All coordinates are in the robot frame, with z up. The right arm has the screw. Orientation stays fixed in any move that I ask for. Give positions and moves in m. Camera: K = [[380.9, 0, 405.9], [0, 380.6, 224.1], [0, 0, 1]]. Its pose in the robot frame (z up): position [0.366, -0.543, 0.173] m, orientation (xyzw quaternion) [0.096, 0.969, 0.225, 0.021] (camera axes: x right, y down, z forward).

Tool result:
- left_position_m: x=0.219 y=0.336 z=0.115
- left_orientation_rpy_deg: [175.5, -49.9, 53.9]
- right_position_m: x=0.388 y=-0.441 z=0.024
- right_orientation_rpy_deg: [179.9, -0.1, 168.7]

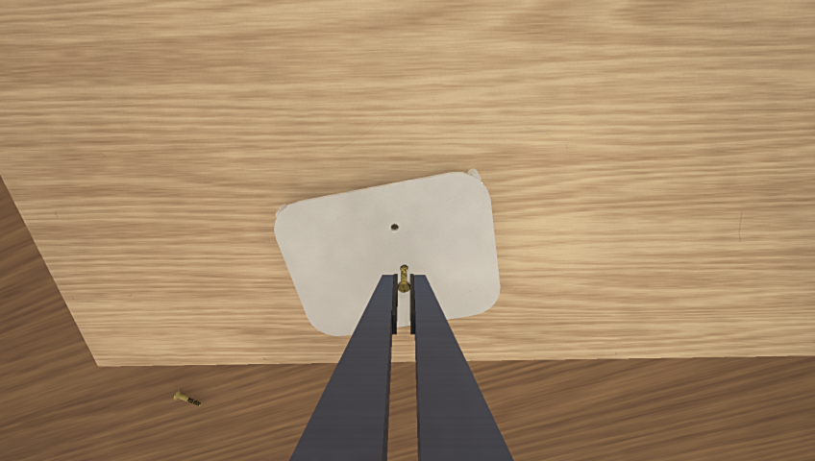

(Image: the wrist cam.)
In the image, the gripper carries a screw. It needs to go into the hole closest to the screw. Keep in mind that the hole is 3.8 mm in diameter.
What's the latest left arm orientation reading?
[175.5, -49.9, 53.9]
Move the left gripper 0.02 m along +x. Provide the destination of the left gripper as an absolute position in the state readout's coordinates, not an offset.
x=0.239 y=0.336 z=0.115
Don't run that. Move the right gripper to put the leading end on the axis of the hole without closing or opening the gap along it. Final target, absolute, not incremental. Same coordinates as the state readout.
x=0.388 y=-0.441 z=0.024
